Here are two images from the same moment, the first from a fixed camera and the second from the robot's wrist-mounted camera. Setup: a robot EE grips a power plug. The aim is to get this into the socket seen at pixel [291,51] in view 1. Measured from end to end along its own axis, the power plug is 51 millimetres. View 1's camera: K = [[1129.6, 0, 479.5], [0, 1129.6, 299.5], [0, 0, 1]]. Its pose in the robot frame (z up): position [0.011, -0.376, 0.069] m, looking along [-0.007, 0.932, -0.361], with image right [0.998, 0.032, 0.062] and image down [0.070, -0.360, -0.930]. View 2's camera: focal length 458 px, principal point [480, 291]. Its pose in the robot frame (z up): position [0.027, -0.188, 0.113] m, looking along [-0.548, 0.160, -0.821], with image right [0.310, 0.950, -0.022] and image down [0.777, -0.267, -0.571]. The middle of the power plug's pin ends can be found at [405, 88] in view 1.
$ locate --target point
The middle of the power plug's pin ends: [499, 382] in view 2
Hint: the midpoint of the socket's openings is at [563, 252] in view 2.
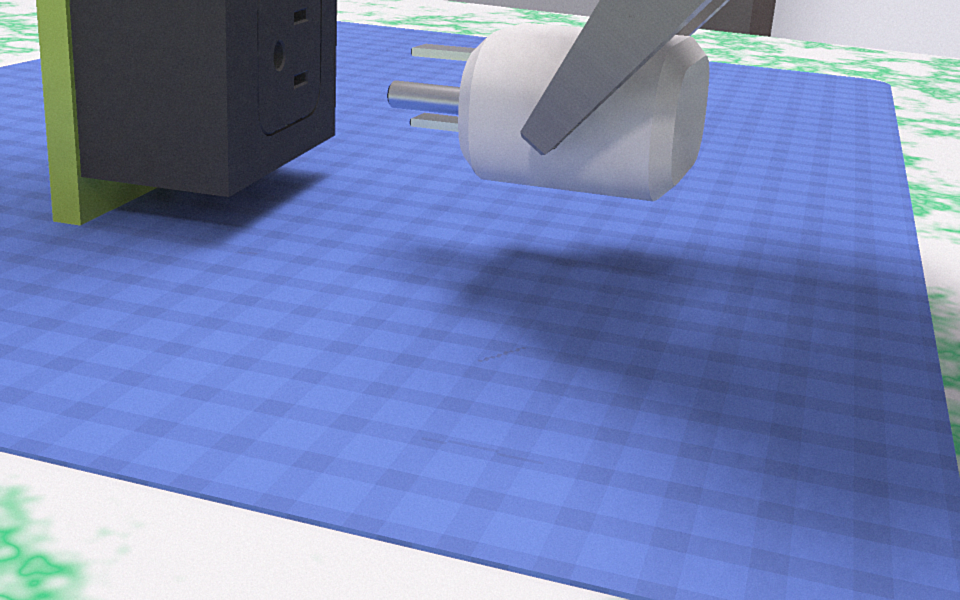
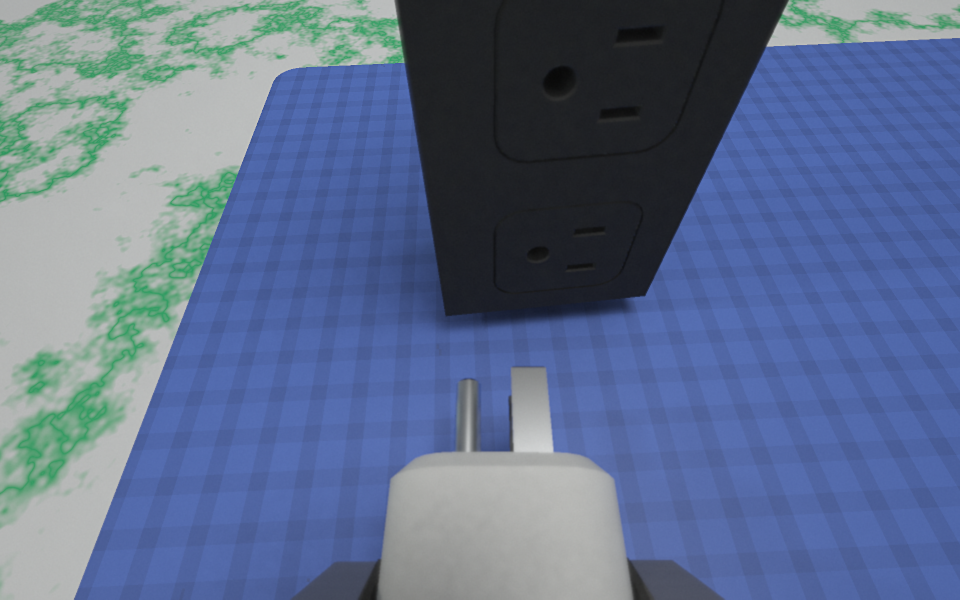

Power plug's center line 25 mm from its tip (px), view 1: [538, 102]
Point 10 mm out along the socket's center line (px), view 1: [338, 56]
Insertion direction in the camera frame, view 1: [-0.97, -0.14, 0.20]
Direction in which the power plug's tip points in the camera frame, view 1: [-0.94, -0.15, 0.31]
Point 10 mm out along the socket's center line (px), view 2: [573, 287]
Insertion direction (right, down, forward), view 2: [-0.10, -0.82, 0.57]
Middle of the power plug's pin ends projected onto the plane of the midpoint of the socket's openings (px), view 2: [482, 263]
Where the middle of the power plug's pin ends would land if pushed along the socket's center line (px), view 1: [251, 71]
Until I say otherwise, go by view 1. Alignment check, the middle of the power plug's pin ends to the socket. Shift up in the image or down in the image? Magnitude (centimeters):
0.5 cm up
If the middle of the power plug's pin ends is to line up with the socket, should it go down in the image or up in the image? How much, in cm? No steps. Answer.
0.5 cm up
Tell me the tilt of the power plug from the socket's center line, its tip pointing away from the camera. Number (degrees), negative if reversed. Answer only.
6
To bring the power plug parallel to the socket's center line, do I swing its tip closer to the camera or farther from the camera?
Closer
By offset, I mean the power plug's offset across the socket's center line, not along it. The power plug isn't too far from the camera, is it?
No, it isn't.
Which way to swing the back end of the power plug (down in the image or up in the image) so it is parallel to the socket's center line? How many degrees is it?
0 degrees
